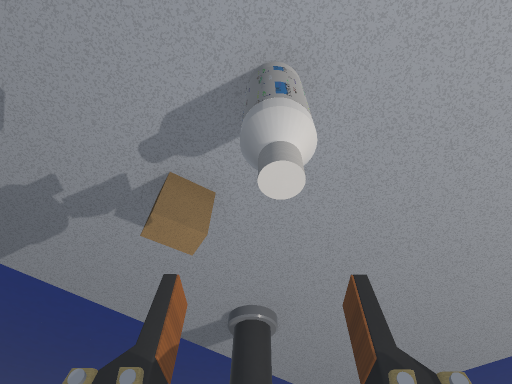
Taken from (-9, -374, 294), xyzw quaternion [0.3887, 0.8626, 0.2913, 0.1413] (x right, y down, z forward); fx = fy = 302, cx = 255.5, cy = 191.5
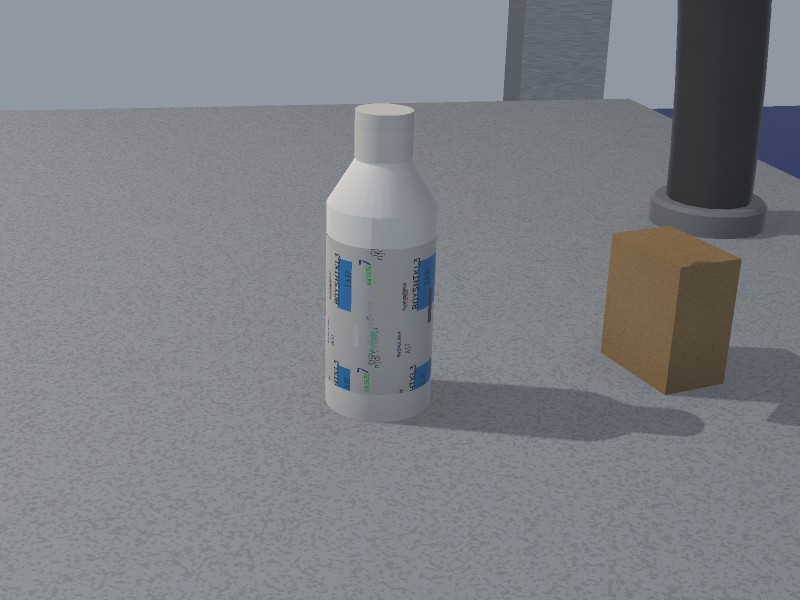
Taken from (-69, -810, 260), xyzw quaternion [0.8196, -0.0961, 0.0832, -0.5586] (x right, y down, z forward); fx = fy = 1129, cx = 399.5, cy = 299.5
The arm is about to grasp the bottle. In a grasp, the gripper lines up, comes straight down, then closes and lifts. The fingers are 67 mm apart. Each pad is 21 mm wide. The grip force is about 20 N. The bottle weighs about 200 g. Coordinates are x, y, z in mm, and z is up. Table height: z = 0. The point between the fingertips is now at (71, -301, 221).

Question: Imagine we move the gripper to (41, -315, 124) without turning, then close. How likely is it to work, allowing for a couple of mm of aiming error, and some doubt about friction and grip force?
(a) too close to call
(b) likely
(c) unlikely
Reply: c

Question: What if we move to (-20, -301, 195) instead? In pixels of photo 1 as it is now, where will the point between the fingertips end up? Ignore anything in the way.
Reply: (444, 106)

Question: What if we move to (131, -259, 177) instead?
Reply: (250, 298)

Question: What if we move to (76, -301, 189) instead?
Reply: (258, 238)

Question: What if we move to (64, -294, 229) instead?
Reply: (290, 307)

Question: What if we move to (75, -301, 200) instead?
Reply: (258, 256)

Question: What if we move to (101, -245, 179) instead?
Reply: (297, 288)

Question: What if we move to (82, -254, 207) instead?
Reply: (316, 313)
